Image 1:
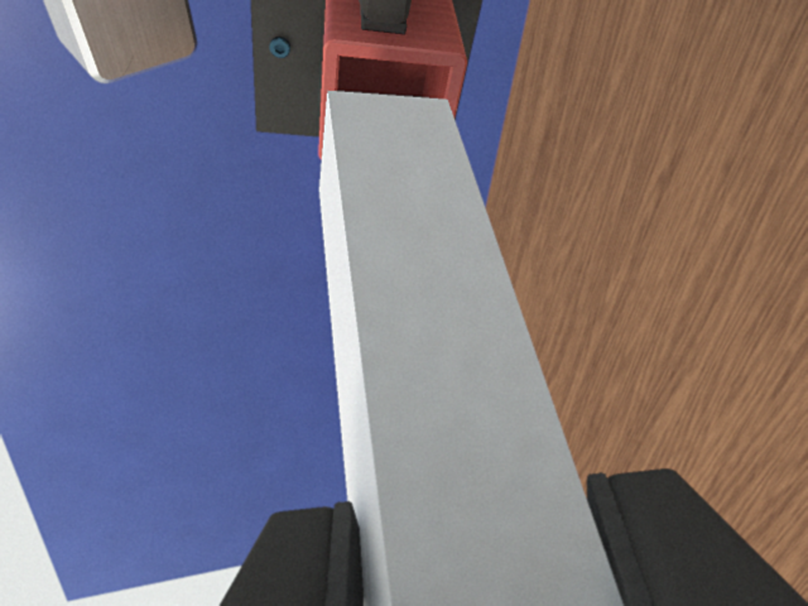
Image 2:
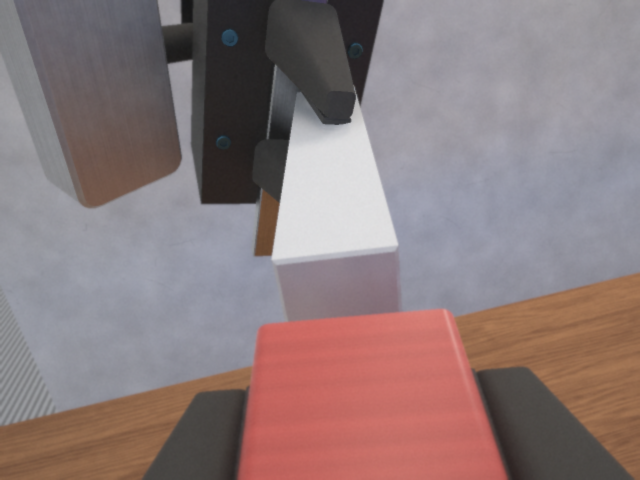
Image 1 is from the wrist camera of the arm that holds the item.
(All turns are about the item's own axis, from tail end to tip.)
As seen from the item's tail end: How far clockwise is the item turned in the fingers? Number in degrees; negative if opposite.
17
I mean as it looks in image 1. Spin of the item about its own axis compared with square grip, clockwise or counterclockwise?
Clockwise
